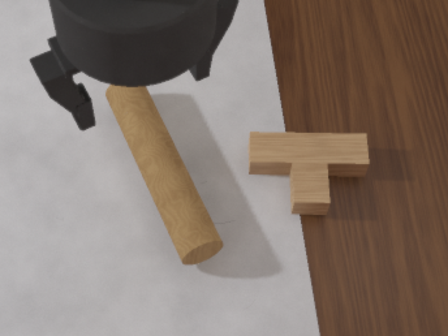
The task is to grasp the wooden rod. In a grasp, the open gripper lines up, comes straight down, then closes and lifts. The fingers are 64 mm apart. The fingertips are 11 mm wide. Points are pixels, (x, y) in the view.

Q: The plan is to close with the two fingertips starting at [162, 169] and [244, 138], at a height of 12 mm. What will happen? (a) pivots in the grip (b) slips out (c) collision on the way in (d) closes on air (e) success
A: c
